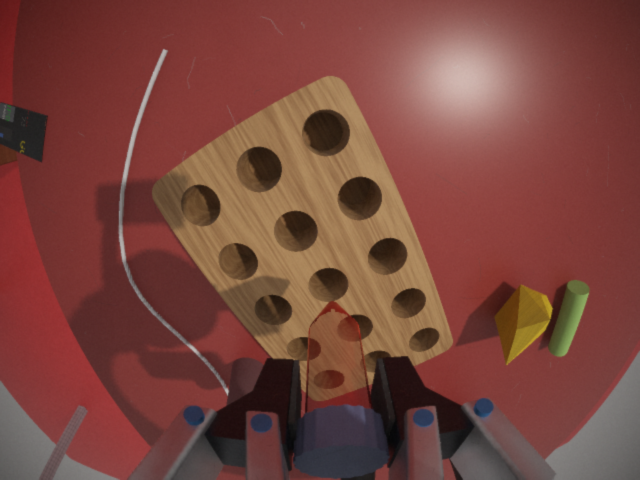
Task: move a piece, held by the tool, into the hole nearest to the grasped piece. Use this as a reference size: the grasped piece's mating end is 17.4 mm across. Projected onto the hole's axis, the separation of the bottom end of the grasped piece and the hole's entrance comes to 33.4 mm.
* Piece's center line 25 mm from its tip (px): [335, 351]
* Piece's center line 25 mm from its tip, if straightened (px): [338, 350]
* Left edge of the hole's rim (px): [308, 287]
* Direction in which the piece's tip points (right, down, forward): [0.00, -0.40, 0.92]
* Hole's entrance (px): [328, 285]
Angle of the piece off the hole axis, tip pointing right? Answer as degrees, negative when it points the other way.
2
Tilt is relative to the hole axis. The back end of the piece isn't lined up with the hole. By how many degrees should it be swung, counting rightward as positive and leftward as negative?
+2°
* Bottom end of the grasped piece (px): [332, 305]
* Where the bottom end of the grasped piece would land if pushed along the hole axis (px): [327, 265]
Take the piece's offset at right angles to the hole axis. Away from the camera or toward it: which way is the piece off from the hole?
toward
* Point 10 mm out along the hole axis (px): [329, 296]
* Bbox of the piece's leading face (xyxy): [326, 301, 338, 310]
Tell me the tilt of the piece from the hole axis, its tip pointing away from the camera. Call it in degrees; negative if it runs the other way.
0
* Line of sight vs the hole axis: 32 deg
